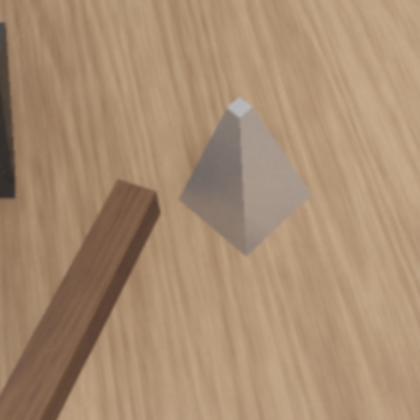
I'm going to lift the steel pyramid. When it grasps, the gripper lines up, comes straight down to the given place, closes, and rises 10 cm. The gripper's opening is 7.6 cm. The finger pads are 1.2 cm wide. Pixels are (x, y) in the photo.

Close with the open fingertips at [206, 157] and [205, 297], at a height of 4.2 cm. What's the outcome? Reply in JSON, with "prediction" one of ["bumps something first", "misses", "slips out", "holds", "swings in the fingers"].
{"prediction": "bumps something first"}
